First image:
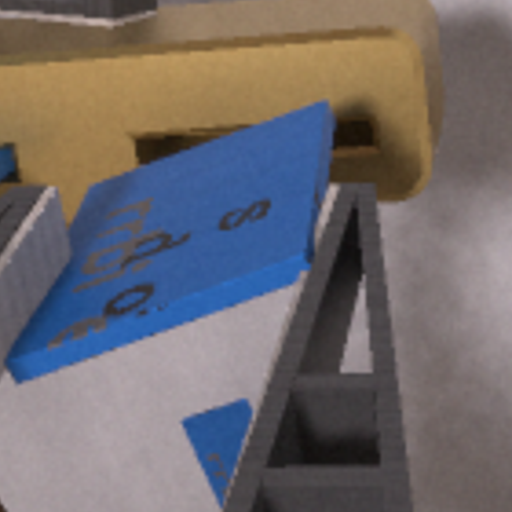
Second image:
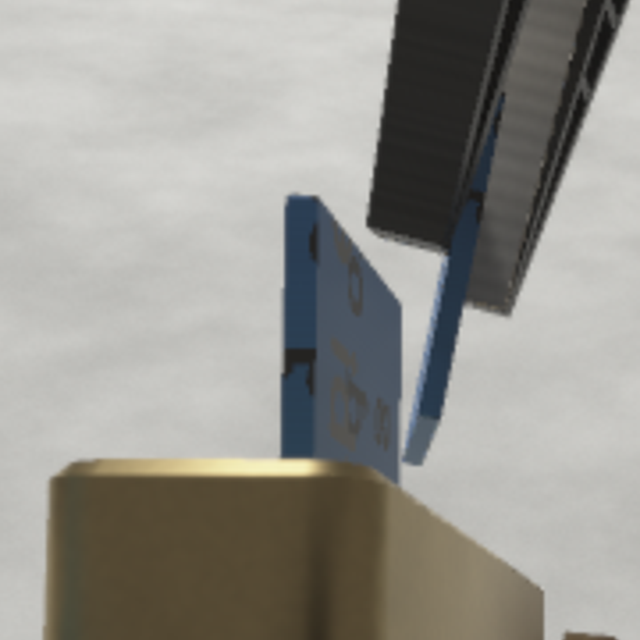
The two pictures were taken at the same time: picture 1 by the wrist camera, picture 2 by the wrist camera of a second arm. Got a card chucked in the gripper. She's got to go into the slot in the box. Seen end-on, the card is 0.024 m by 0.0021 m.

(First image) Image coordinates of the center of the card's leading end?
(213, 150)
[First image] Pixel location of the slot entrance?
(253, 143)
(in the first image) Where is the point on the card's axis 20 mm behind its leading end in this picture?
(183, 246)
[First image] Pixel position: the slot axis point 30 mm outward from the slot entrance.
(190, 229)
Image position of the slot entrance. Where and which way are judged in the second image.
(446, 569)
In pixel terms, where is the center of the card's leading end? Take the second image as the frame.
(419, 443)
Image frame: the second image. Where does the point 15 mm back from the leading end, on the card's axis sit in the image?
(448, 298)
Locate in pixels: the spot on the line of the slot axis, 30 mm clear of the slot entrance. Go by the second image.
(449, 270)
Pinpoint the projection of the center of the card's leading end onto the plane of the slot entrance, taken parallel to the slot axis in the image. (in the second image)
(417, 567)
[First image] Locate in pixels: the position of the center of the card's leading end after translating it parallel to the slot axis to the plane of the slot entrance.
(237, 122)
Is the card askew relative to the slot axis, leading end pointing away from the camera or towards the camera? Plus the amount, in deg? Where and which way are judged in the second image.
towards, 1.4 degrees
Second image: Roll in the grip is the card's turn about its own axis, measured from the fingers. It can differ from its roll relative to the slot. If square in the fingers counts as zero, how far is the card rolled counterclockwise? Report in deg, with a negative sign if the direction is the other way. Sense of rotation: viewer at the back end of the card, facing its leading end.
18.1
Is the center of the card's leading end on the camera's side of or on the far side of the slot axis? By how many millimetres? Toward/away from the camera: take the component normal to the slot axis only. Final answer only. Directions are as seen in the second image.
camera's side, 0.9 mm
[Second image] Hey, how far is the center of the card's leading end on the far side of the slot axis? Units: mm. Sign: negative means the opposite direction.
-0.9
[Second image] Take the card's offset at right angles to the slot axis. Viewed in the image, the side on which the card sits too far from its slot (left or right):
Left
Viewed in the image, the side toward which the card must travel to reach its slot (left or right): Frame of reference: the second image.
Right
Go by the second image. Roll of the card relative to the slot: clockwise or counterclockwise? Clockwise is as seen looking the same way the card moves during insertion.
counterclockwise
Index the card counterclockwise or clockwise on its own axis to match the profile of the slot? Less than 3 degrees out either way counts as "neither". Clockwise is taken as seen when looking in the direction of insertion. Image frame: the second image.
clockwise
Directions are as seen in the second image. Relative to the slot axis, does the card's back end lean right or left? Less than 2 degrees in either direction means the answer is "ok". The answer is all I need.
right
